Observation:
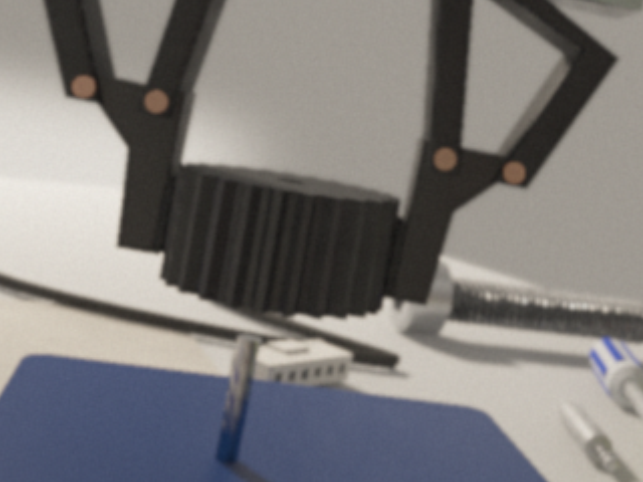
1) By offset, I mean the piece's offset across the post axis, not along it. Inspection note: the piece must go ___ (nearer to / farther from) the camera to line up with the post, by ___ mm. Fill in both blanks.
Farther from, 3.9 mm

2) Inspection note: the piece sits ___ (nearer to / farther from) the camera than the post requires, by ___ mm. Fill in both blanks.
Nearer to, 3.9 mm

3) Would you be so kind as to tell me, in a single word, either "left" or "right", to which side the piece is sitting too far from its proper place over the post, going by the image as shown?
right
